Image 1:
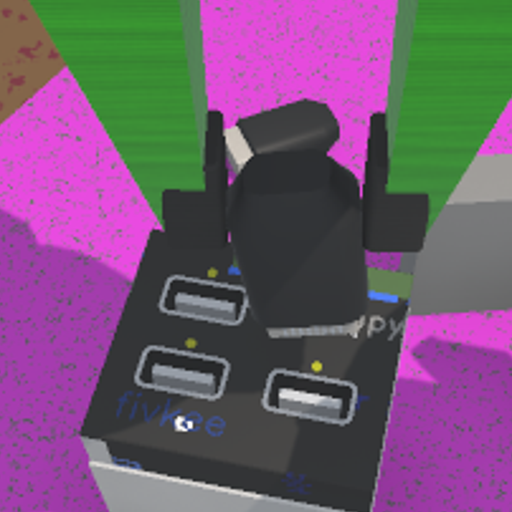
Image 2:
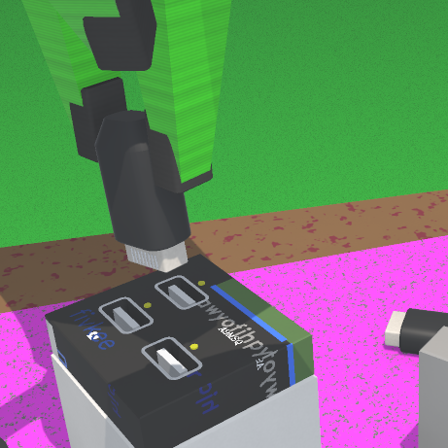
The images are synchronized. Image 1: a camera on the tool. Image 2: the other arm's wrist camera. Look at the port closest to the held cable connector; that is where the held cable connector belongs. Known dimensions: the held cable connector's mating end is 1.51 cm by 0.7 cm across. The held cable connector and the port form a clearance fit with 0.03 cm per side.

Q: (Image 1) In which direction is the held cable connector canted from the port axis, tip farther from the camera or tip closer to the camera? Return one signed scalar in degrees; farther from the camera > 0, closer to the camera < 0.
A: -2
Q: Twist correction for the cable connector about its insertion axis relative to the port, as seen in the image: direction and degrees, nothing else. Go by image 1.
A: clockwise 11°
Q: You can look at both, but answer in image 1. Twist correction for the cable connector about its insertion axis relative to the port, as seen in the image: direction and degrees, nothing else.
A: clockwise 11°
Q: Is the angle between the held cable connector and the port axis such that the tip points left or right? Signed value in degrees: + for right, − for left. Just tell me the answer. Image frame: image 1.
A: 7
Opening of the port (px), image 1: [310, 396]
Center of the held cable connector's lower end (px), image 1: [313, 318]
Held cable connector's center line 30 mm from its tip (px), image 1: [291, 200]
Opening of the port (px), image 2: [171, 357]
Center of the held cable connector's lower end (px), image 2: [157, 261]
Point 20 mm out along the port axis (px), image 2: [161, 290]
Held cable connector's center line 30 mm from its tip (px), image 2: [133, 141]
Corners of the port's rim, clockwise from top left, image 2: [143, 349], [169, 337], [200, 366], [173, 379]
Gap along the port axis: 28 mm
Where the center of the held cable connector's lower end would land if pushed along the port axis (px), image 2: [171, 357]
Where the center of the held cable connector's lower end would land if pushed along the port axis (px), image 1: [310, 396]
